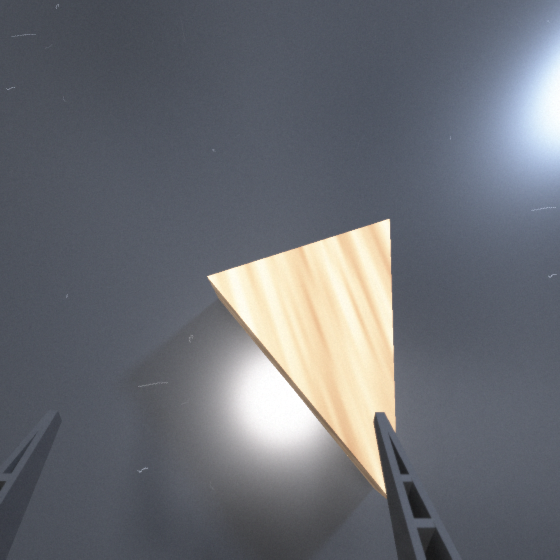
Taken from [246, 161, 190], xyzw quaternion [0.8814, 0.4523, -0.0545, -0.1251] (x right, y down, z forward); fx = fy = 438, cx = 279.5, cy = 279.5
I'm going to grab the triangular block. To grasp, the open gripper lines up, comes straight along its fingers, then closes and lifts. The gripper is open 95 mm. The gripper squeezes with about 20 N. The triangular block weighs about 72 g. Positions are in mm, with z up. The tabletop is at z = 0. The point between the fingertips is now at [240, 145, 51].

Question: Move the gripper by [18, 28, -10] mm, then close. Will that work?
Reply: No.
